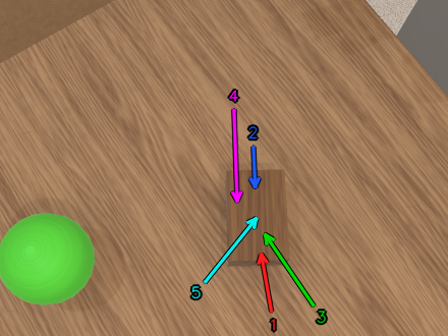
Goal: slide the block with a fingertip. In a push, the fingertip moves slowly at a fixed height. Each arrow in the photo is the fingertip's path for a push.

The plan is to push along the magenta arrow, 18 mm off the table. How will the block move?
It slides, and turns counterclockwise by about 20° (seen from above).
